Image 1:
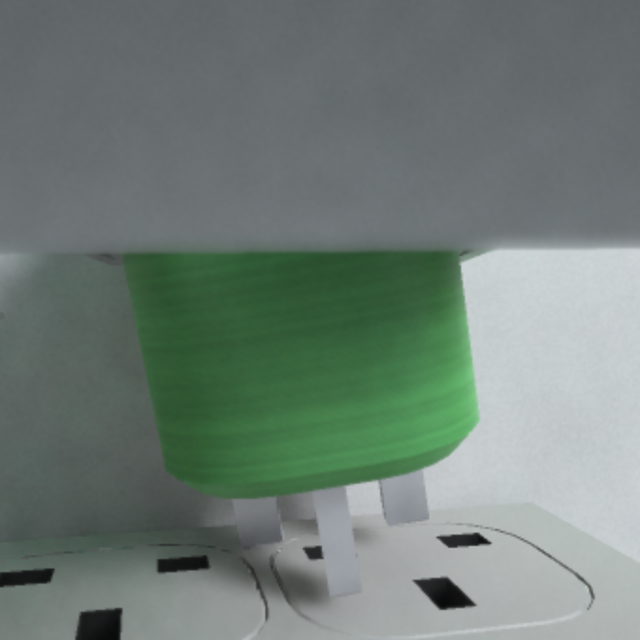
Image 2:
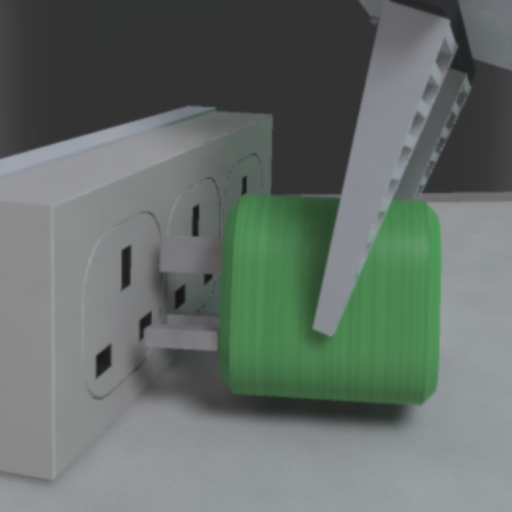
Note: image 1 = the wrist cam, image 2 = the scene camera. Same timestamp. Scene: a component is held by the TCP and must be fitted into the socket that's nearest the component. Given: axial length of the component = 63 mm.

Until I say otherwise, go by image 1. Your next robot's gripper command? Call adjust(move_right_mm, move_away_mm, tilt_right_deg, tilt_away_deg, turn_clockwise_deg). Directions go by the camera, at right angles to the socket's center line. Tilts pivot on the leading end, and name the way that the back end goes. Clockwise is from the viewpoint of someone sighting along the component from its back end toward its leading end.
adjust(11.5, 4.1, 9, 4, -12)
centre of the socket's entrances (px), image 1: [421, 570]
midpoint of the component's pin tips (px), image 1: [339, 557]
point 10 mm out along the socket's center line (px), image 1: [423, 502]
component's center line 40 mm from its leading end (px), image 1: [291, 269]
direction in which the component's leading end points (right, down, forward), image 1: [0.17, 0.97, 0.17]
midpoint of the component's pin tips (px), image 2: [159, 285]
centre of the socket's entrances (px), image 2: [126, 300]
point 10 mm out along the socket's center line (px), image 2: [168, 305]
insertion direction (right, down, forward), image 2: [-0.96, -0.05, 0.27]
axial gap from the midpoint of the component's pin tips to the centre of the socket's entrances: 2.9 mm
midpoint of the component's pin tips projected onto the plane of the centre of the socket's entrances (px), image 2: [147, 284]
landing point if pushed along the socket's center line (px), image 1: [339, 577]
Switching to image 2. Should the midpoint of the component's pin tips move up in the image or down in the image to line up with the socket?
down
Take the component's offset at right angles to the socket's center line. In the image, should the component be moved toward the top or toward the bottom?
Bottom
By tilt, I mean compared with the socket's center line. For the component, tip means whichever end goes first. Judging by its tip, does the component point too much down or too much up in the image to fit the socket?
down
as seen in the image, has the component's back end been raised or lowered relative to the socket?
it's been raised.
